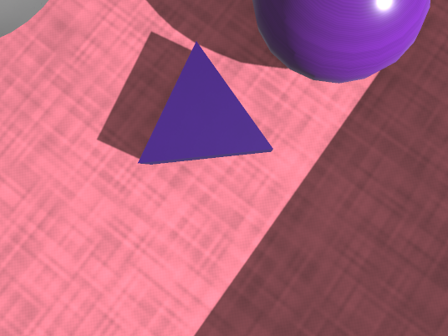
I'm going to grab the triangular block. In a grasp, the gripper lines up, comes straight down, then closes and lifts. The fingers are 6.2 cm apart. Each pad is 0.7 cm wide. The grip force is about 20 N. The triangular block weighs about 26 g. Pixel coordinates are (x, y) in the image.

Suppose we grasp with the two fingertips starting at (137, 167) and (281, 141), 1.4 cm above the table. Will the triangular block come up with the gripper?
Yes
